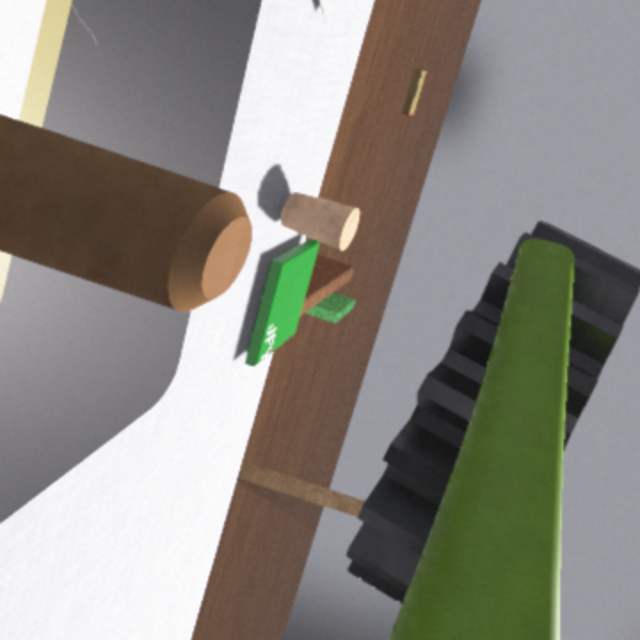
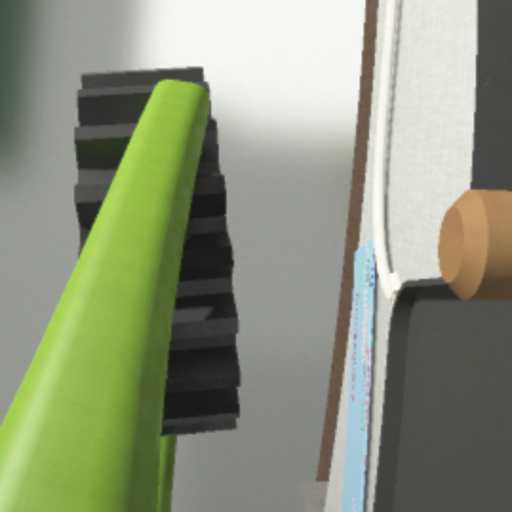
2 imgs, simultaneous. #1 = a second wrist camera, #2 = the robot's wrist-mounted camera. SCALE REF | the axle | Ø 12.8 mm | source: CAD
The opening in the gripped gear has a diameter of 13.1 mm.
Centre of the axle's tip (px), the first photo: (228, 257)
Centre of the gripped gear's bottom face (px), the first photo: (461, 384)
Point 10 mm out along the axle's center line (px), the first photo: (322, 289)
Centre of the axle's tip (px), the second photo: (450, 244)
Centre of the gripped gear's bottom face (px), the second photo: (212, 247)
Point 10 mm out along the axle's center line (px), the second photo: (364, 240)
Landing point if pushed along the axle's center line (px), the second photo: (462, 262)
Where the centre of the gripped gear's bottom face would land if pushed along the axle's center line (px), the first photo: (210, 301)
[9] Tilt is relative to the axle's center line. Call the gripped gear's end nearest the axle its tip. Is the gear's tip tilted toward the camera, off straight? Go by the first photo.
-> No.
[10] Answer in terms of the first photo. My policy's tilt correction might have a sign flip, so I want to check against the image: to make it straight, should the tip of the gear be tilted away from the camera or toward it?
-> The tip should be tilted toward the camera.
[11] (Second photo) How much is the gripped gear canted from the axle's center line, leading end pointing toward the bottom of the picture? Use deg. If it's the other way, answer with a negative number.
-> -10
